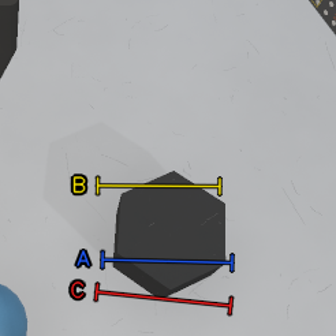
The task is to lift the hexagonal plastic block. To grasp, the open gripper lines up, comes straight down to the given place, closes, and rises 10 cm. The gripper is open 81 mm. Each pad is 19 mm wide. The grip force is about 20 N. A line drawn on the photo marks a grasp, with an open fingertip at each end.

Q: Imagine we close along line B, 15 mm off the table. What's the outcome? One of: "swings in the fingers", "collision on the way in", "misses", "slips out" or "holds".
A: slips out
